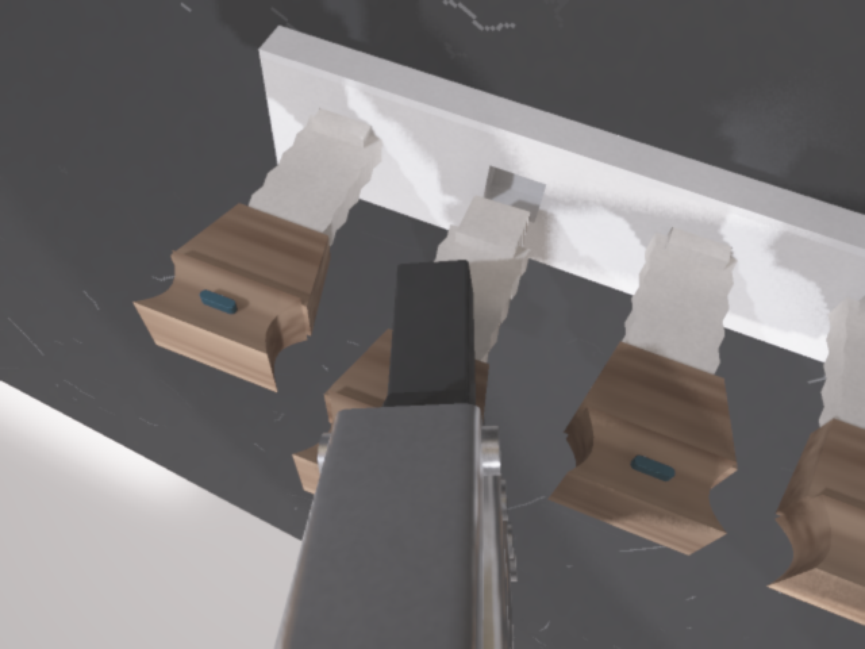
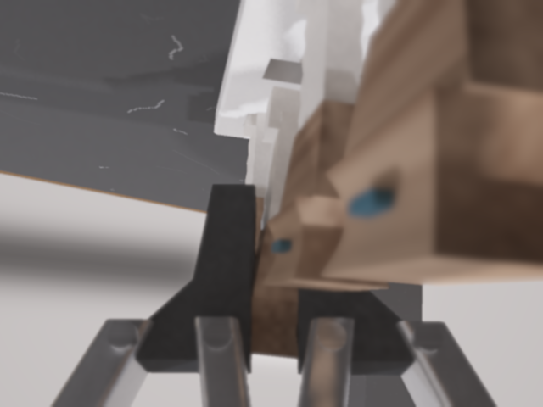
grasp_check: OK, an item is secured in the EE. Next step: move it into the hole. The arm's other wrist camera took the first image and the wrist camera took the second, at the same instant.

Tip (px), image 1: (499, 222)
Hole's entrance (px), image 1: (512, 195)
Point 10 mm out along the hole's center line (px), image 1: (493, 238)
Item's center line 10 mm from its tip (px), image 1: (479, 266)
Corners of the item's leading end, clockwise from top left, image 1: (476, 195), (529, 211), (521, 248), (471, 233)
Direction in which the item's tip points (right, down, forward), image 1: [0.36, -0.76, 0.54]
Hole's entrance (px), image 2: (288, 72)
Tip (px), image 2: (292, 98)
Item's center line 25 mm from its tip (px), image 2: (278, 215)
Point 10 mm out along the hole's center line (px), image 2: (285, 117)
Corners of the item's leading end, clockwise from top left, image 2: (274, 86), (317, 93), (308, 109), (268, 103)
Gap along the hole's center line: 5.6 mm
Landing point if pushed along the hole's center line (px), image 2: (293, 73)
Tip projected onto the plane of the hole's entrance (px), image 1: (509, 199)
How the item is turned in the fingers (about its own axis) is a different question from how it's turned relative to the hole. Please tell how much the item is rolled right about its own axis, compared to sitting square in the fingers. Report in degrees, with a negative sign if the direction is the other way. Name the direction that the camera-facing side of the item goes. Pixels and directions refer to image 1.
8
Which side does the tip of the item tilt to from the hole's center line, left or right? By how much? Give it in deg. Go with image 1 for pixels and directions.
1° right
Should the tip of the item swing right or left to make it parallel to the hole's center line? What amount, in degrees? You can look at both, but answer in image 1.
1° left
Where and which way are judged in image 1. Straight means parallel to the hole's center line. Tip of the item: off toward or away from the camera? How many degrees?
Away, 2°
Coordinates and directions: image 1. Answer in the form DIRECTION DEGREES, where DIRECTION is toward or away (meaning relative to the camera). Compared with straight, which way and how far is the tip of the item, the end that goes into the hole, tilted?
away 2
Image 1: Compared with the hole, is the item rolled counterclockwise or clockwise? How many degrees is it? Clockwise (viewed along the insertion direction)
3° counterclockwise
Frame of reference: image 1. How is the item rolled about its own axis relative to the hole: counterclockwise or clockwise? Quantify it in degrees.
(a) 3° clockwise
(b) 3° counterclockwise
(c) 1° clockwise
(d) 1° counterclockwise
b
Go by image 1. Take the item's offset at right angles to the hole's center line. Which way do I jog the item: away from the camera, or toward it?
toward
